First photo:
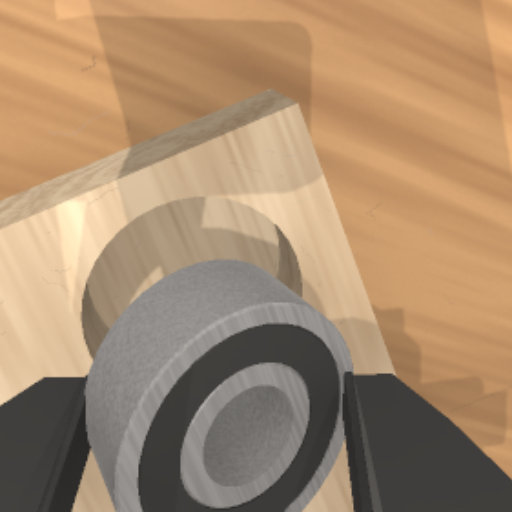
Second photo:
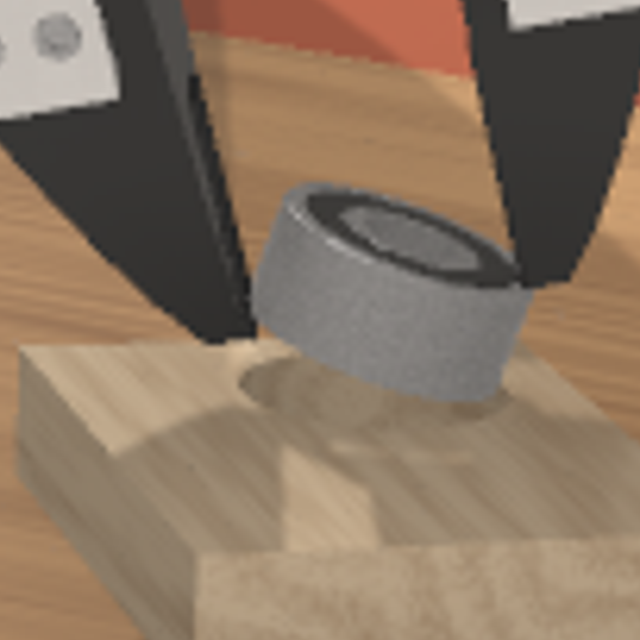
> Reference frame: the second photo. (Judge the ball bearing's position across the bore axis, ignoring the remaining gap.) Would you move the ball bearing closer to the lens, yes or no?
No

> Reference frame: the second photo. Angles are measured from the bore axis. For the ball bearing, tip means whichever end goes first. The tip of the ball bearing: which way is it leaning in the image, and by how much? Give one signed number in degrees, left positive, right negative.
17°
